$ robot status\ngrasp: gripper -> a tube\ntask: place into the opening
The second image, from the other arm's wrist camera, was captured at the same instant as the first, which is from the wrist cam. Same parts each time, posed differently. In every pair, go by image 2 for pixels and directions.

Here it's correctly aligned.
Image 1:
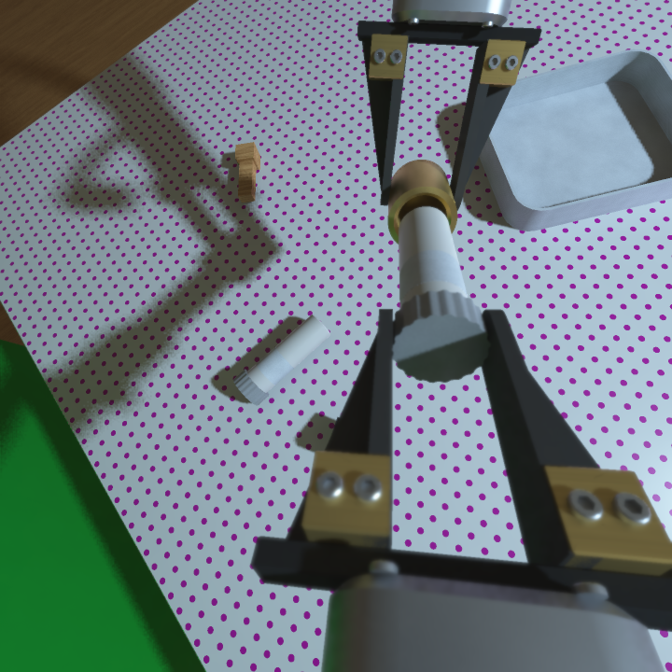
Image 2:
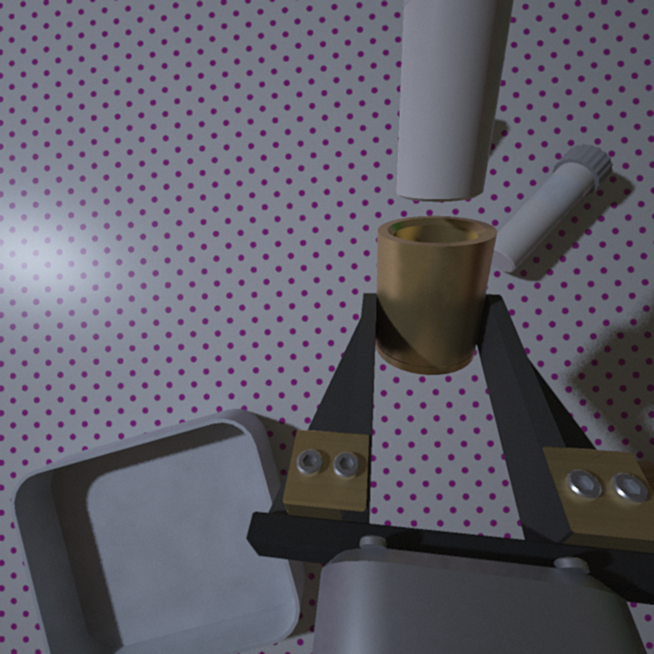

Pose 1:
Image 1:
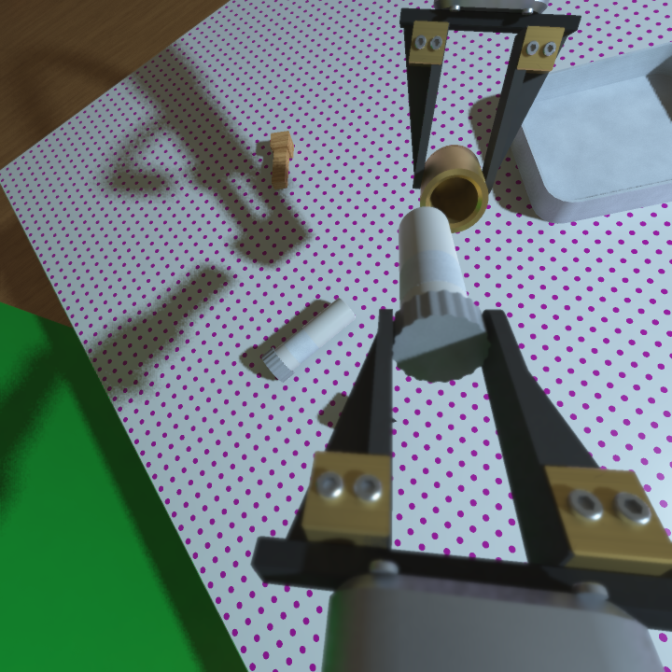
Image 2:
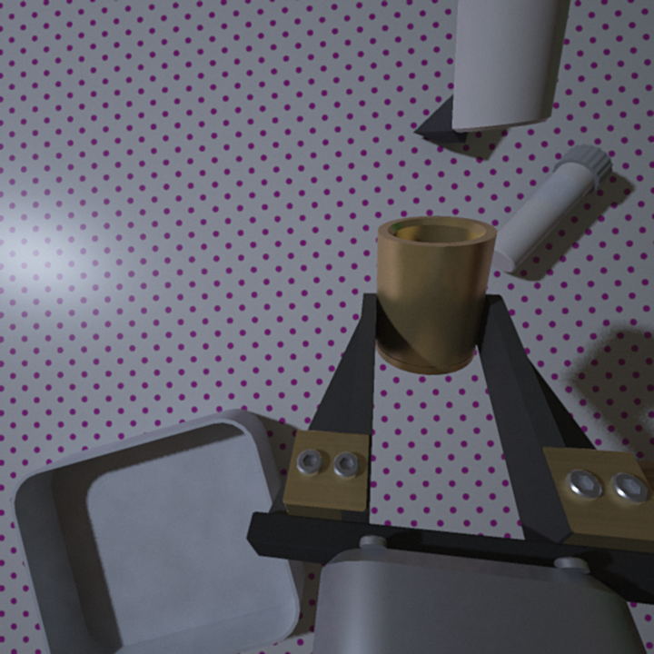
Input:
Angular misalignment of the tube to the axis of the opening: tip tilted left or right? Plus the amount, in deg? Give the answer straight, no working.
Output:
Right, 4 deg
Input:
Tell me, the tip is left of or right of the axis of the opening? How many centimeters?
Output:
Right, 1.43 cm
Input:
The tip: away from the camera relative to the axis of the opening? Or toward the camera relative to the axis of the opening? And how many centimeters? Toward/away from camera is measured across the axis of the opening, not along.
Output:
Away, 0.76 cm
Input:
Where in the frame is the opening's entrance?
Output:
(435, 229)
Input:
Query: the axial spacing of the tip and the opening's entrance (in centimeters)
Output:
2.77 cm

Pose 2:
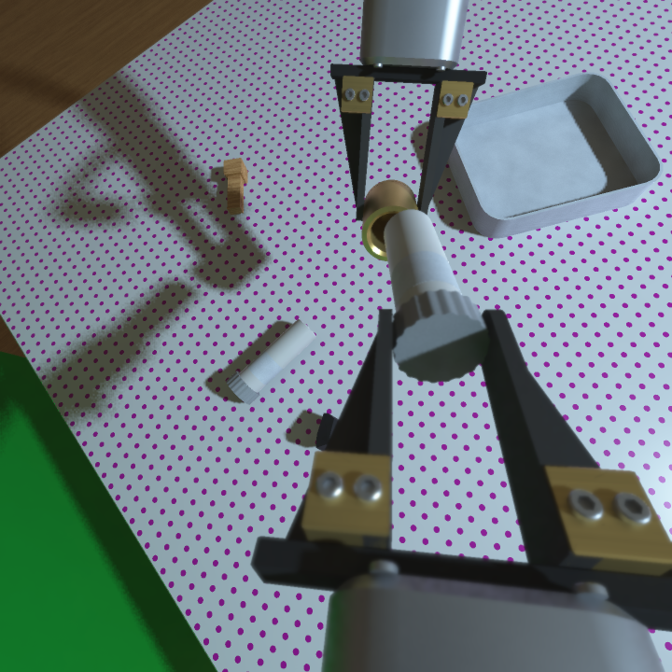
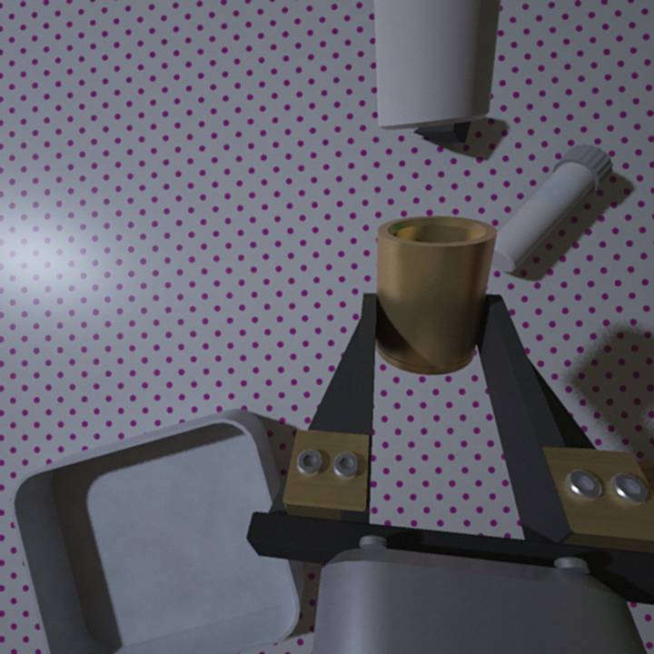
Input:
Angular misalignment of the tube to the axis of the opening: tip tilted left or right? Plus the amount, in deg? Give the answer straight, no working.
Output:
Right, 3 deg
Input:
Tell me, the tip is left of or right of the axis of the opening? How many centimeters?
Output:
Left, 0.34 cm
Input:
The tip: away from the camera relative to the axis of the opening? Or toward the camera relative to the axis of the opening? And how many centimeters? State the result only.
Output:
Toward, 1.68 cm
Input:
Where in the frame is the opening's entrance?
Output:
(435, 229)
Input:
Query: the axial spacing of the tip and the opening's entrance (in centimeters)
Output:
2.96 cm
